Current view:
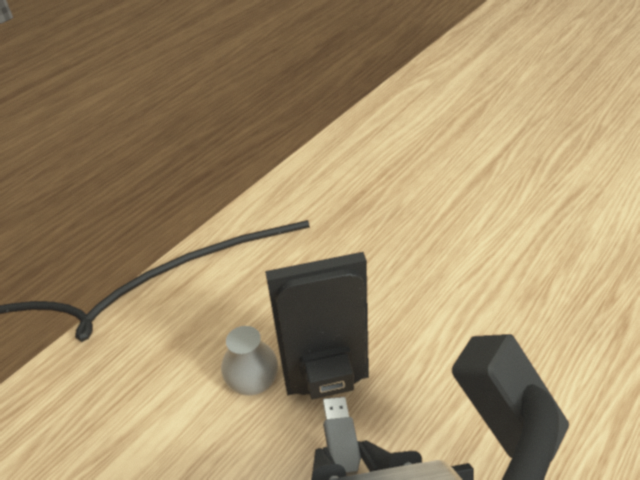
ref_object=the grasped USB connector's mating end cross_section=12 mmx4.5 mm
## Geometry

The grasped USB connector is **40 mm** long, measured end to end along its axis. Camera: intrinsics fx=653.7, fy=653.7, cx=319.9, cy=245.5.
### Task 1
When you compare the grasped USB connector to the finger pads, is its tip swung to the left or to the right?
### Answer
right

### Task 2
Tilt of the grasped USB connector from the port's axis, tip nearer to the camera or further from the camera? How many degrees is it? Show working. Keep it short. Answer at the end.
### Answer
Tip at (333,399)
30 mm back along its center line: (344,453)
If it were straight, that would be at (347,449)
The difference has a component of 3.6 px further from the camera
At about 0.97 px/mm, that's 3.6 / 0.97 = 3.7 mm
Its rear end leans asin(3.7 / 30) = 7° that way, so its tip points nearer to the camera
So: 7 deg nearer

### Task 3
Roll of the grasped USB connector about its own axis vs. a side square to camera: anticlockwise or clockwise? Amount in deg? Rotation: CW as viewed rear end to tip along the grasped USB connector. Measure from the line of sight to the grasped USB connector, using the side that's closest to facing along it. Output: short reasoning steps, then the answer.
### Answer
Across its tip, its midline runs from (322,400) to (344,398)
Square to the camera, that would run from (322,402) to (344,397)
So it's rolled about 12° clockwise
So: 12 deg clockwise

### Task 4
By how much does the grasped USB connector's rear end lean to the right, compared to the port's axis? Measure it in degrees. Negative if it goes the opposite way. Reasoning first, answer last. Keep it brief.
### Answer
Tip at (333,399)
30 mm back along its center line: (344,453)
If it were straight, that would be at (347,449)
The difference has a component of 4.3 px to the left
At about 1.98 px/mm, that's 4.3 / 1.98 = 2.2 mm
Its rear end leans asin(2.2 / 30) = 4° that way, so its tip points to the right
So: -4

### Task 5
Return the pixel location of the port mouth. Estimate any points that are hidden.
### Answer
(332,386)

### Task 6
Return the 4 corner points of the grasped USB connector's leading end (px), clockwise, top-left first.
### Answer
(323,399), (345,396), (344,400), (322,402)

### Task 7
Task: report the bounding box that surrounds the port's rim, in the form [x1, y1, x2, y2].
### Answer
[320, 381, 343, 391]

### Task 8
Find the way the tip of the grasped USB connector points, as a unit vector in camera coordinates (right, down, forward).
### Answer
[-0.16, -0.77, 0.62]

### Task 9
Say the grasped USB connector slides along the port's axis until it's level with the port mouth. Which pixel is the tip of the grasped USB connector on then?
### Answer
(330,388)

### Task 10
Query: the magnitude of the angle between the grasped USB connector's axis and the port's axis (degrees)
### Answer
8
